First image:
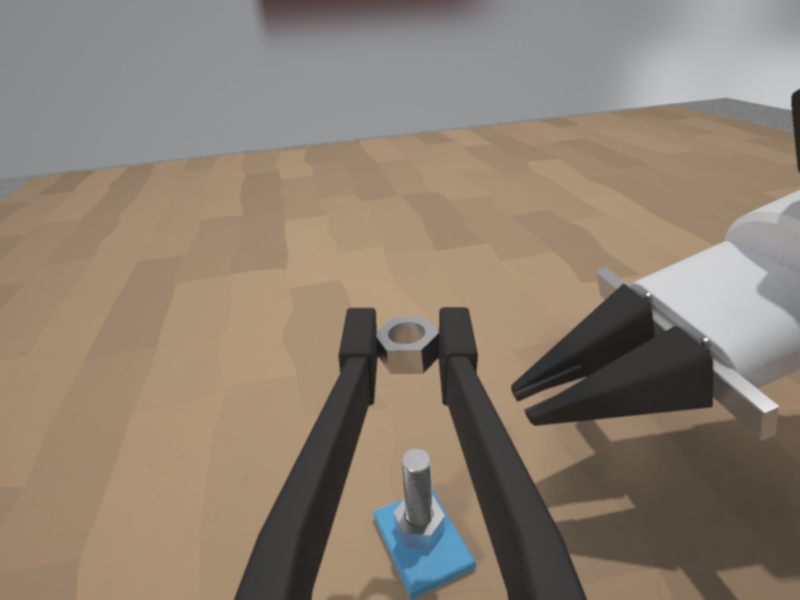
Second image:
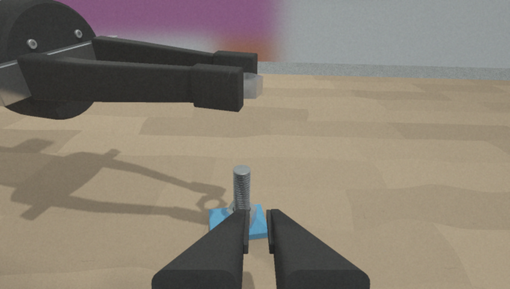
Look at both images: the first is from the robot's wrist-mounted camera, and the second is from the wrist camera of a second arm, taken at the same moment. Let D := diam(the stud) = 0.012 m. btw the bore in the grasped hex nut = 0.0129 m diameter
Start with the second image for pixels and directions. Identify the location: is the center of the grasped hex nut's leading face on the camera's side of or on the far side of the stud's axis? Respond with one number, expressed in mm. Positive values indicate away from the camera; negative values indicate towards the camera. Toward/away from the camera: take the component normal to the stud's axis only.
0.4
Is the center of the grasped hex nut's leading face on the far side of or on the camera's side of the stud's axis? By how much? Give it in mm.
far side, 0.4 mm
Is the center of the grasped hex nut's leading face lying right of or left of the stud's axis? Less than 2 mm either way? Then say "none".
none
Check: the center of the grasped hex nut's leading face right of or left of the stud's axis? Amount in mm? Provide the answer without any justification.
right, 0.7 mm
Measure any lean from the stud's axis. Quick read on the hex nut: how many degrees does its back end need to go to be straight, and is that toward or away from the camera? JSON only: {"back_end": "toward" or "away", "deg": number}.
{"back_end": "toward", "deg": 3}
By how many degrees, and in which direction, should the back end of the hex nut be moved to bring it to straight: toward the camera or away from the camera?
3°, toward the camera
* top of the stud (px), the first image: [416, 459]
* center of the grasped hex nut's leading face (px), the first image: [409, 356]
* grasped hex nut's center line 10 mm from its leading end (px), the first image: [406, 333]
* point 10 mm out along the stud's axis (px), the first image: [415, 441]
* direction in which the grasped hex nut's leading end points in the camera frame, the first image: [0.11, 0.86, 0.50]
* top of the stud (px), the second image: [241, 169]
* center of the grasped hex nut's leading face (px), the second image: [243, 94]
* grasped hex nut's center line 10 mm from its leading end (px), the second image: [243, 76]
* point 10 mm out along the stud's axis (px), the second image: [241, 156]
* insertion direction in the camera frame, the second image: [-0.03, 0.87, 0.48]
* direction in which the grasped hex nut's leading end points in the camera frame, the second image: [-0.04, 0.90, 0.44]
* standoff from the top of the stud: 51.2 mm
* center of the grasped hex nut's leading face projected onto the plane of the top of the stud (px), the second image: [242, 168]
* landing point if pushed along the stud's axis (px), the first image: [414, 458]
